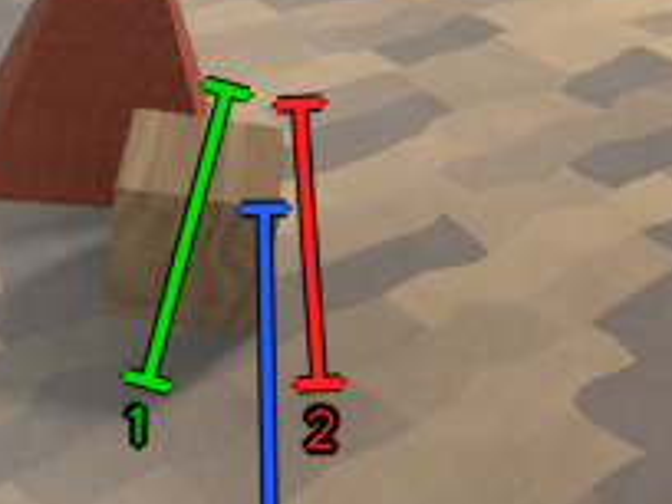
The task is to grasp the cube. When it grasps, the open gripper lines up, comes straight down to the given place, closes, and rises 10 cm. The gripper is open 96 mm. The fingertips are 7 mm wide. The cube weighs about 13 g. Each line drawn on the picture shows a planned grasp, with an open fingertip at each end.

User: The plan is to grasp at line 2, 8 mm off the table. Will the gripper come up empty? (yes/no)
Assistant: yes
